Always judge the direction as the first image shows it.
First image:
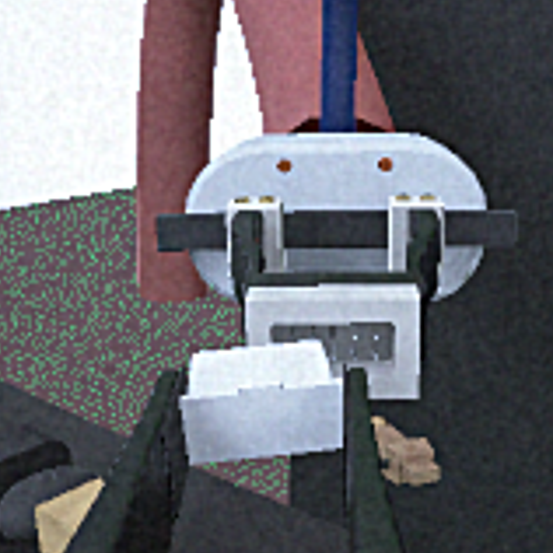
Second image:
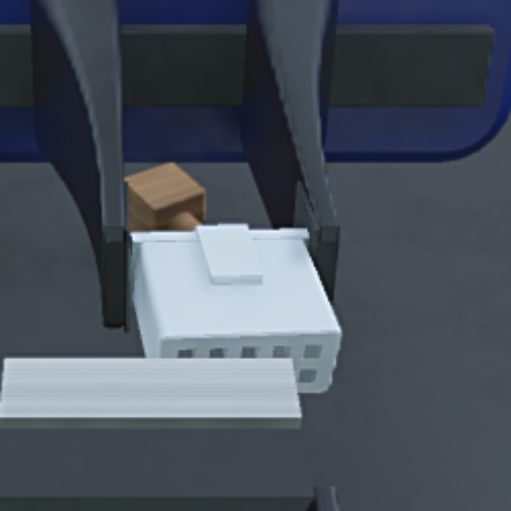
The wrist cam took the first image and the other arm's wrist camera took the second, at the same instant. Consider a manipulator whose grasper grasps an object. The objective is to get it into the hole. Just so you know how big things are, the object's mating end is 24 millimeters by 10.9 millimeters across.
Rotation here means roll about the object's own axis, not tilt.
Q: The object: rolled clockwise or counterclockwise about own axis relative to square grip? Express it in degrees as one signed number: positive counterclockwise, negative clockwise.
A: 3
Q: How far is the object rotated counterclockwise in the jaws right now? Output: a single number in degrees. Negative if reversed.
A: 3
